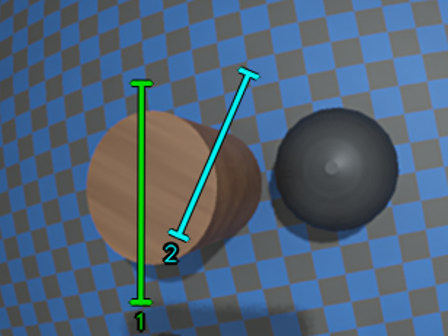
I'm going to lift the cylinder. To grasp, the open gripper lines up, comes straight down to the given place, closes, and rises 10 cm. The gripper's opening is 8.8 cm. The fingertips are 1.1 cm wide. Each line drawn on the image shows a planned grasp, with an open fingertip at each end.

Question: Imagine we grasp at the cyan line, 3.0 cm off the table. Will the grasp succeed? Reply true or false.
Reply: false
